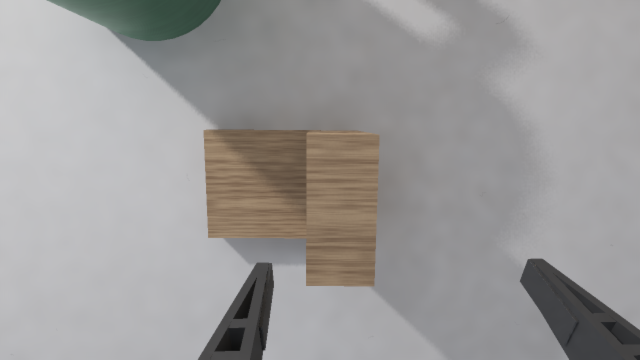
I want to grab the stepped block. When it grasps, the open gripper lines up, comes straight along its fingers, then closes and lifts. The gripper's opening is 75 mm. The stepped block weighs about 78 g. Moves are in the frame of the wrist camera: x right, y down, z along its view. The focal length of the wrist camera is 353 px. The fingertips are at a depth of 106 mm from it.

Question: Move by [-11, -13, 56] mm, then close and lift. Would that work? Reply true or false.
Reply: true
